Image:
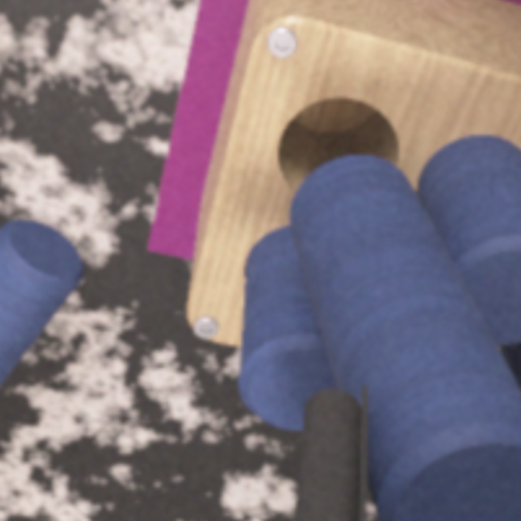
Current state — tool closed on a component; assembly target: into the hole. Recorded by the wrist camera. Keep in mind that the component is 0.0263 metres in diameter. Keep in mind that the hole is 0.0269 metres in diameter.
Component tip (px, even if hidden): (350, 208)
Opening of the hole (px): (338, 154)
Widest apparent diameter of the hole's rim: 122 px
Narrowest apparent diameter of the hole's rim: 109 px
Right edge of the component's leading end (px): (403, 198)
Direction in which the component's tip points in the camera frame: [-0.21, -0.59, 0.78]
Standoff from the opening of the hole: 20.8 mm
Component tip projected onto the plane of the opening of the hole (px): (345, 159)
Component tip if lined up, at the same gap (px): (343, 203)
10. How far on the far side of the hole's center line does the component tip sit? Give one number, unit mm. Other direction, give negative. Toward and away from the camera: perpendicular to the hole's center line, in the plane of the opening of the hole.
1.5
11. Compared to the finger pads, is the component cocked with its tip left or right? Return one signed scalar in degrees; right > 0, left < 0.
-13
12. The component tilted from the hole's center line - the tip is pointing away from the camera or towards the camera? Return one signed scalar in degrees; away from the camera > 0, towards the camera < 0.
-1
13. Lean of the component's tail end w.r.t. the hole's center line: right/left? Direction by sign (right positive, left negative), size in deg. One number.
9
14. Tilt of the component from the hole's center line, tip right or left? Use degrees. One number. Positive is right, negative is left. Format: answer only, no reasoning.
-9
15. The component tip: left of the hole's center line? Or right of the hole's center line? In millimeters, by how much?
1.4 mm right
